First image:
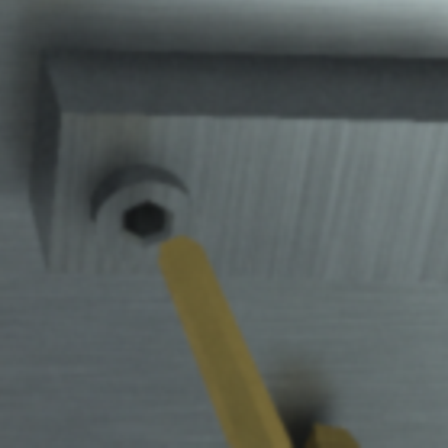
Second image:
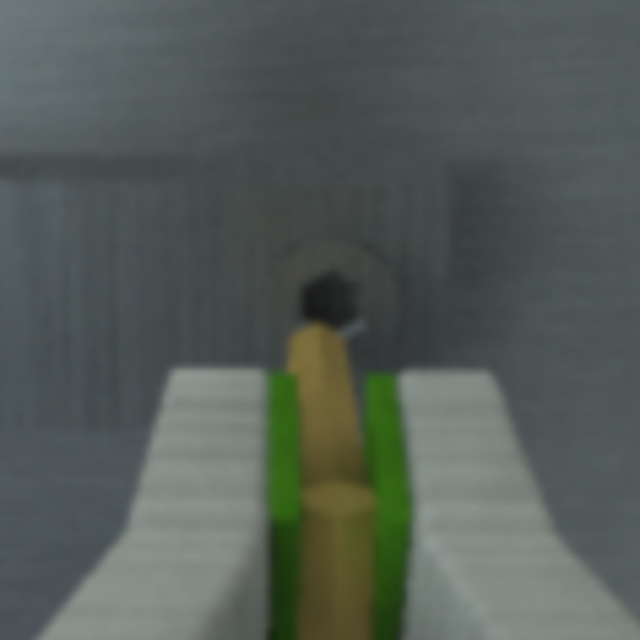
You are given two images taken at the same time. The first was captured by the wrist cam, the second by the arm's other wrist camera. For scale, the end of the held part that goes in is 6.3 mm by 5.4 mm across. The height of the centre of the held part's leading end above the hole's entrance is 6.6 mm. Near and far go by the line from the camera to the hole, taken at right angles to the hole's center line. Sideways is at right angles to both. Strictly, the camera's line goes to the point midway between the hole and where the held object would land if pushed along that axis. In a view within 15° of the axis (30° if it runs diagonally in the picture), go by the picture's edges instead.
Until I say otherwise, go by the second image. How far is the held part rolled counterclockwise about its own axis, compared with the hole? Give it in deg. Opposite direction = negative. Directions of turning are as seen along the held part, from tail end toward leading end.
0
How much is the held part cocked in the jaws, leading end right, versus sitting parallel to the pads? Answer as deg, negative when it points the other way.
0
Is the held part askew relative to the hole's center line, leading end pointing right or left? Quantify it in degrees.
0 degrees
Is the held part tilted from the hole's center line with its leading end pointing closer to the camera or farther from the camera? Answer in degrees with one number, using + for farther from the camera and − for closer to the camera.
+1
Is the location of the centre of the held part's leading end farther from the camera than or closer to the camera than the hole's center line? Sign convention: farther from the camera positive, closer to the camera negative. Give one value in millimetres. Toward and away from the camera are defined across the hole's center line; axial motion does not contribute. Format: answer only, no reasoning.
+2
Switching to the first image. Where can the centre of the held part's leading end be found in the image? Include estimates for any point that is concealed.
(178, 251)
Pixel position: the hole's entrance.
(146, 224)
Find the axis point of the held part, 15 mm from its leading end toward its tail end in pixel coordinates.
(226, 366)
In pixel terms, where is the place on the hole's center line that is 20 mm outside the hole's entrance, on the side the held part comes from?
(203, 368)
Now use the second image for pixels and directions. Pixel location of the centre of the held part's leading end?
(316, 350)
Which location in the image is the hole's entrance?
(331, 306)
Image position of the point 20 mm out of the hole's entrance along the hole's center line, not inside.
(340, 369)
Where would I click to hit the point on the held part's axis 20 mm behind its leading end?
(324, 419)
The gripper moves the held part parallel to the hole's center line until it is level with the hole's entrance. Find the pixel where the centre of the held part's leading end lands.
(314, 330)
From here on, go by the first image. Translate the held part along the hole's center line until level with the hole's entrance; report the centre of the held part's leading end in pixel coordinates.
(161, 209)
